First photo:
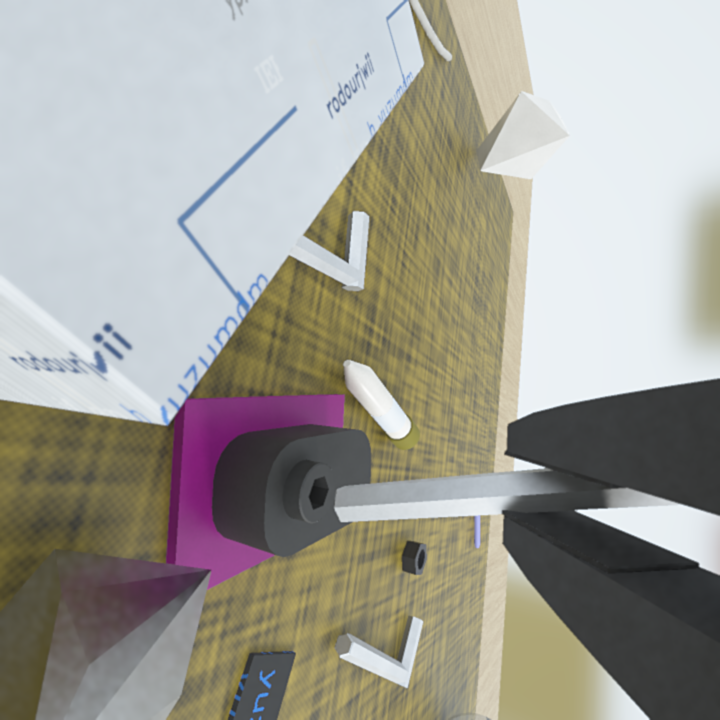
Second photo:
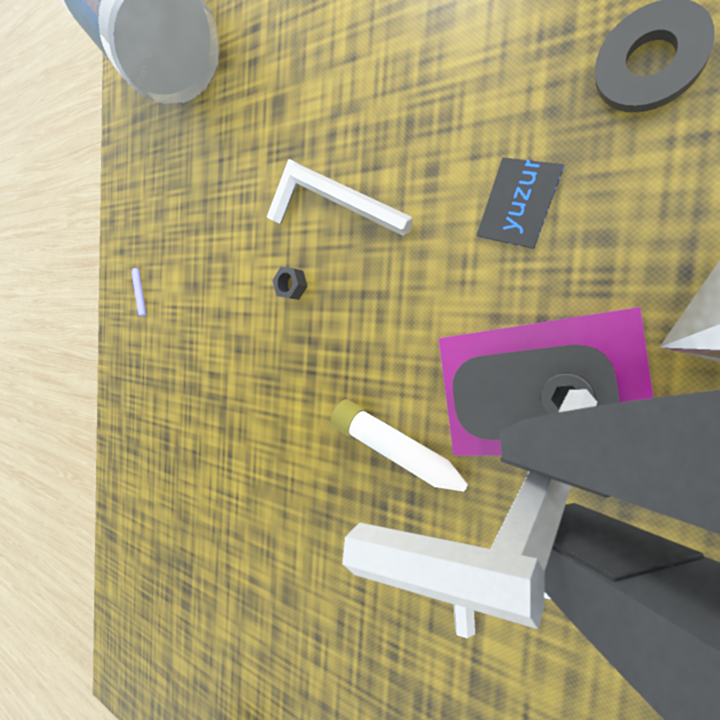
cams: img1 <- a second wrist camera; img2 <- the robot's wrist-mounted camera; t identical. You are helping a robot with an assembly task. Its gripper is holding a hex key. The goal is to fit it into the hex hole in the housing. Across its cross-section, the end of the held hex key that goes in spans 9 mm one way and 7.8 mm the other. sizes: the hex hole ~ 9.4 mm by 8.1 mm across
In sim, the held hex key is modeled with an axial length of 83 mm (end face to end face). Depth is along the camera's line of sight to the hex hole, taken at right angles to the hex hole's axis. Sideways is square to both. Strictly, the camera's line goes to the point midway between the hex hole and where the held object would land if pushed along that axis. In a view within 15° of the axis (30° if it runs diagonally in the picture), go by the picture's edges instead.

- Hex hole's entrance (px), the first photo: (319, 492)
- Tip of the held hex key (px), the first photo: (341, 503)
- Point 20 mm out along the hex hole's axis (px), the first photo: (384, 507)
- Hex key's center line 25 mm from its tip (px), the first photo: (437, 496)
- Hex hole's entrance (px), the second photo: (566, 398)
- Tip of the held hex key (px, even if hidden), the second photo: (580, 401)
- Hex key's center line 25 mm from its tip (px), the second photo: (565, 436)
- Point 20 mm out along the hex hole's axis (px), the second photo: (559, 406)
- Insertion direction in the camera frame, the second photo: [0.51, -0.03, 0.86]
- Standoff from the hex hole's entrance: 10 mm
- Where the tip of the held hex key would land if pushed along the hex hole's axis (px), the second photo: (582, 397)
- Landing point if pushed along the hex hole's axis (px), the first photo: (308, 496)
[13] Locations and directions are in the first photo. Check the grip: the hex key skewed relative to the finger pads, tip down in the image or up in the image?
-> Down
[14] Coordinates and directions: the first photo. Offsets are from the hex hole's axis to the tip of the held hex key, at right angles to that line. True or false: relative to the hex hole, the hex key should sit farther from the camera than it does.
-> True
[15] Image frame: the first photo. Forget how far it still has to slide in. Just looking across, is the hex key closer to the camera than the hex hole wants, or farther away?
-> closer
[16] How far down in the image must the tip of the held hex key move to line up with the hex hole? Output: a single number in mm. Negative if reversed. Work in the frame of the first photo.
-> -1
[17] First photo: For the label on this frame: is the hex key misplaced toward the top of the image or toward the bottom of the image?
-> Bottom
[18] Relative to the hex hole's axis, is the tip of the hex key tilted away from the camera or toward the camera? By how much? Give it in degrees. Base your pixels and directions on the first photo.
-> 1° toward
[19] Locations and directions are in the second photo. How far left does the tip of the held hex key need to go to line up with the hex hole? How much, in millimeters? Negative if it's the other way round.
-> 5
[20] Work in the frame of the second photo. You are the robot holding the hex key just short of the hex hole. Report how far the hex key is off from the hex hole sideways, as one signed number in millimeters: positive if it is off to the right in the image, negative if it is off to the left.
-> +5 mm
